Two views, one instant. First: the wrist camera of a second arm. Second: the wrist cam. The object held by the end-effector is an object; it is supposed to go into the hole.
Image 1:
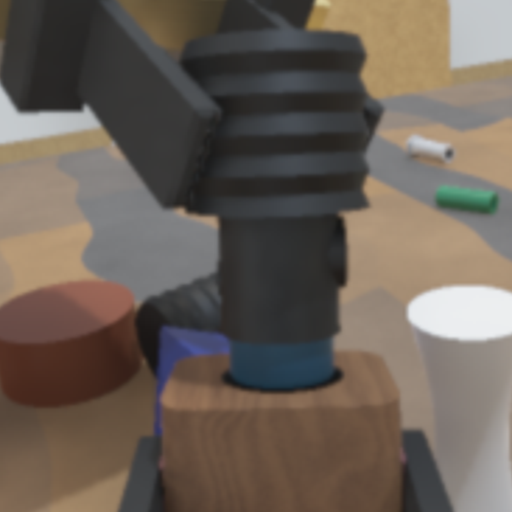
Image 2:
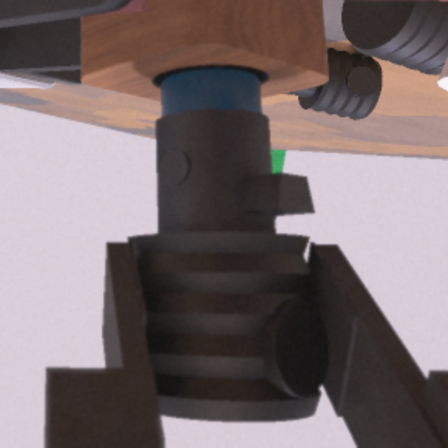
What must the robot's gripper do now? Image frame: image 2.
It's lined up and straight, so slide it straight in.
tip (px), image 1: [282, 373]
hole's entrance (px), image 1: [282, 375]
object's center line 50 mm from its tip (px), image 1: [273, 101]
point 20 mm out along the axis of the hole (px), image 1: [279, 268]
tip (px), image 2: [209, 81]
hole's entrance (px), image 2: [209, 80]
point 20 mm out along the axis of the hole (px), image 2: [214, 180]
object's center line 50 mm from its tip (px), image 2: [221, 345]
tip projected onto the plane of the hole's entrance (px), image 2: [209, 80]
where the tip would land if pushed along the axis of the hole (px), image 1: [282, 375]
